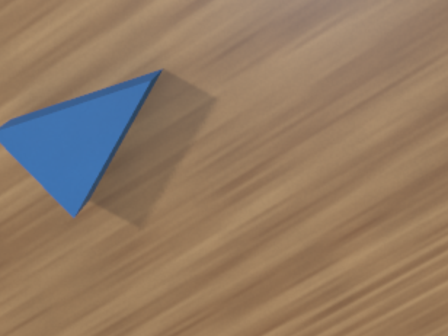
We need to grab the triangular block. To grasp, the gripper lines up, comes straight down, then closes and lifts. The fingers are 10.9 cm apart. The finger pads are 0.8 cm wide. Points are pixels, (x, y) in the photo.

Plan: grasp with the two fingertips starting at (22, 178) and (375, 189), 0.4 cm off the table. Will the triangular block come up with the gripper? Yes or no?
No
